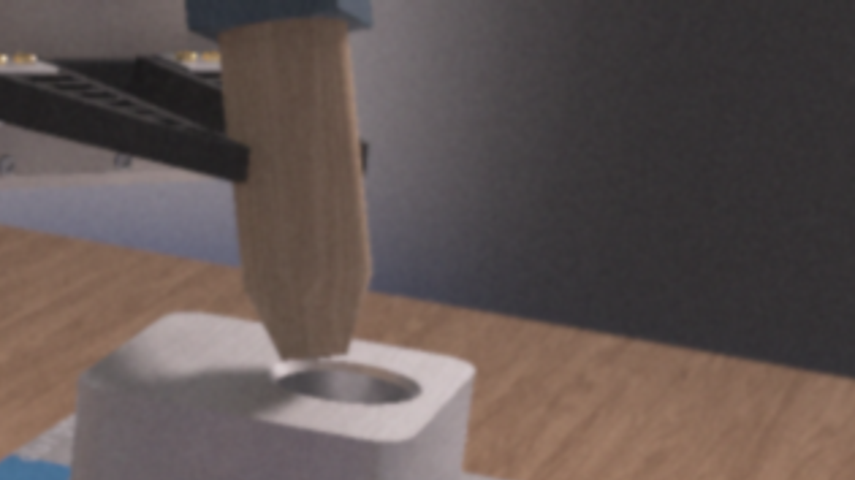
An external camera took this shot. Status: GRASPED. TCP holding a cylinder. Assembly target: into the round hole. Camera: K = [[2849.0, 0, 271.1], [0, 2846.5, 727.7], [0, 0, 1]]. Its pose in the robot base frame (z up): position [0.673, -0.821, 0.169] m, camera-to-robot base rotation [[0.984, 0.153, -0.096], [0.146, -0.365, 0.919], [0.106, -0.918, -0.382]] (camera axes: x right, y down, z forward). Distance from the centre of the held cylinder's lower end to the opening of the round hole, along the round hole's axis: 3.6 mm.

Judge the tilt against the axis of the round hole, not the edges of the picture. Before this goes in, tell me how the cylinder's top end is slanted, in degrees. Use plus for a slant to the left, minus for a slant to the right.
+12°
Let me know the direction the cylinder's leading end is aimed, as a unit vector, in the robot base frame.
[0.24, -0.26, -0.93]
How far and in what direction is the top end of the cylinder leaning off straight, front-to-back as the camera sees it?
17° away from the camera
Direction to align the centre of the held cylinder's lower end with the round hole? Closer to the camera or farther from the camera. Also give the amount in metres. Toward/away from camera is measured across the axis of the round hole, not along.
Hard to tell from this view: probably between 0.009 m closer and 0.001 m farther. I'd look again from closer, or from another side.
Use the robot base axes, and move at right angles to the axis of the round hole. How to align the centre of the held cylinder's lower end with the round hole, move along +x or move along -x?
+x
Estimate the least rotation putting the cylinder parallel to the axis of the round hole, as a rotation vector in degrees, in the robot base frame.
[15, 14, 0]
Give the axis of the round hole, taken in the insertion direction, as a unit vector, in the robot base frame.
[0.00, 0.00, -1.00]
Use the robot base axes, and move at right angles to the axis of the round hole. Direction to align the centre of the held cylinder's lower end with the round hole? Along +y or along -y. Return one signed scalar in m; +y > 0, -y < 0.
-0.003
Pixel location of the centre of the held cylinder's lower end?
[314, 357]
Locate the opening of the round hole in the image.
[344, 381]
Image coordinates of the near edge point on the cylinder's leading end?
[312, 356]
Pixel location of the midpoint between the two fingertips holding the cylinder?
[301, 162]
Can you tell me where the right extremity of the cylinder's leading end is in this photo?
[347, 354]
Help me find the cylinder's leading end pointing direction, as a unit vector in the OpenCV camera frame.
[0.10, 0.99, 0.09]
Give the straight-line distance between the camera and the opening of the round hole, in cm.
63.3 cm
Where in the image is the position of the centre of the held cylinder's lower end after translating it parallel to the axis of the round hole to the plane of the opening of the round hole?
[312, 373]
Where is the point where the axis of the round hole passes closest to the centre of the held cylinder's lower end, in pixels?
[346, 366]
